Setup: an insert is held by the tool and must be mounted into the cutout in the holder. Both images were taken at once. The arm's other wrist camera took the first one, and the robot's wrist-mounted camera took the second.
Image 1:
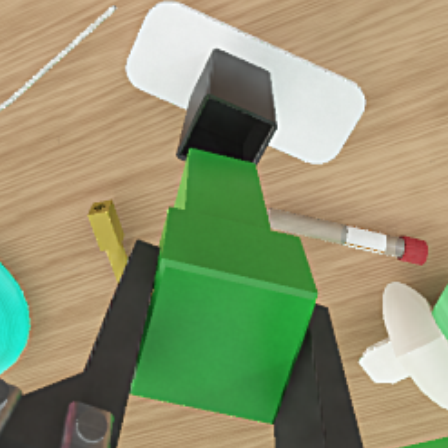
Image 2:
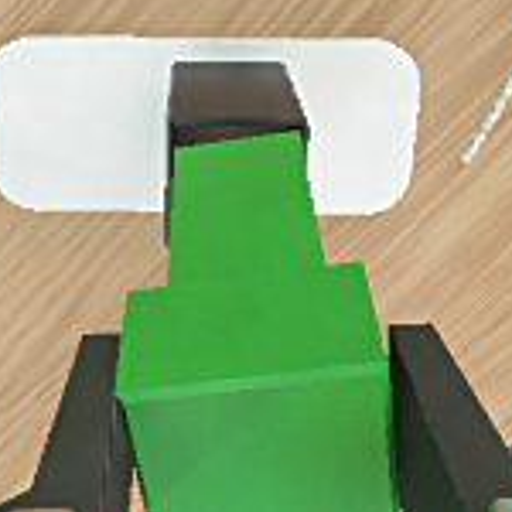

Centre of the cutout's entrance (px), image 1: [226, 141]
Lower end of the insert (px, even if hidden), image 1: [214, 185]
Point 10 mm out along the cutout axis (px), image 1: [225, 153]
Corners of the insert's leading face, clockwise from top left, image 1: [192, 150], [251, 164], [235, 218], [177, 205]
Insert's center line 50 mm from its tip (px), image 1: [217, 266]
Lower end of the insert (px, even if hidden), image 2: [245, 192]
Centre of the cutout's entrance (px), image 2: [235, 187]
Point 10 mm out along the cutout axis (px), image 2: [237, 203]
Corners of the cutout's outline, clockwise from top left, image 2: [174, 126], [301, 127], [294, 245], [173, 244]
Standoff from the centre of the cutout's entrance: 22.4 mm
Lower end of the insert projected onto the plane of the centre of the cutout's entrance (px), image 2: [240, 157]
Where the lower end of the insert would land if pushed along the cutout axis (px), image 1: [217, 154]

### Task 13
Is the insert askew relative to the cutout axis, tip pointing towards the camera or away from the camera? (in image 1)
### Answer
Away

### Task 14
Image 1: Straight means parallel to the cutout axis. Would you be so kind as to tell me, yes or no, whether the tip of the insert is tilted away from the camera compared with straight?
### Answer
Yes

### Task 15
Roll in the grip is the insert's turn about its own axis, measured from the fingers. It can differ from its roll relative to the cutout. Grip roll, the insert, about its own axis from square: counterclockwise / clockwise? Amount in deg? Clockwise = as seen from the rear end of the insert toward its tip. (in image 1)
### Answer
Counterclockwise, 7°

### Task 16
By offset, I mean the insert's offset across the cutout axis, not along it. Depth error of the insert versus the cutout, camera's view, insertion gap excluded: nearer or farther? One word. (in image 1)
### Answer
farther

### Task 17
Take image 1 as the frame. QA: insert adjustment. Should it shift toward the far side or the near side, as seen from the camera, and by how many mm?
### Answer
Near side, 5.9 mm

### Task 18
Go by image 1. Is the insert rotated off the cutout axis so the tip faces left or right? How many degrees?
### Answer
Left, 3°

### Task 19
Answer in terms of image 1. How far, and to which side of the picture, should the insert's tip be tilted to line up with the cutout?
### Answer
3° to the right

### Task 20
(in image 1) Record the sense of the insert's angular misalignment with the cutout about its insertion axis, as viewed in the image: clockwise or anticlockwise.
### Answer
anticlockwise

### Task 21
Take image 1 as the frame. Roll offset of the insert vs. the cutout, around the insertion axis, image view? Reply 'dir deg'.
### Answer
ccw 10

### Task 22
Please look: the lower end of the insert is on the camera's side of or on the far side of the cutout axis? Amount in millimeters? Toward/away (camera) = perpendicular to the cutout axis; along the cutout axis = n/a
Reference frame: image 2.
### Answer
Camera's side, 6.5 mm
